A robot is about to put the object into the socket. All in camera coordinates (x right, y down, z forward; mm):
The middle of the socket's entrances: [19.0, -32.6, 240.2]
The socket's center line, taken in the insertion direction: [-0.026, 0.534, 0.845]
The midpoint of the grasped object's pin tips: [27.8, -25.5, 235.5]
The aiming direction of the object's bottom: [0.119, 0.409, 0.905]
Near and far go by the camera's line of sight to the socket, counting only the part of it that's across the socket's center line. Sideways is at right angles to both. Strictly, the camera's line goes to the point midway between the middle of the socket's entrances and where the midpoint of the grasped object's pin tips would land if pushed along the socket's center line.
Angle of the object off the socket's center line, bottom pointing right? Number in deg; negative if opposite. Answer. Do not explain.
6.7

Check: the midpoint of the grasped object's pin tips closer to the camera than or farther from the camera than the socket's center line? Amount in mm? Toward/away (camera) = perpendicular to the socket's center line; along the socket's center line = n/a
7 mm closer

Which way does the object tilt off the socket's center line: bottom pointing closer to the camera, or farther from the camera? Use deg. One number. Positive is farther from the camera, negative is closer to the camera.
9.4

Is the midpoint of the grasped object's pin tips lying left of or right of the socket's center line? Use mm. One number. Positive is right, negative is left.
10
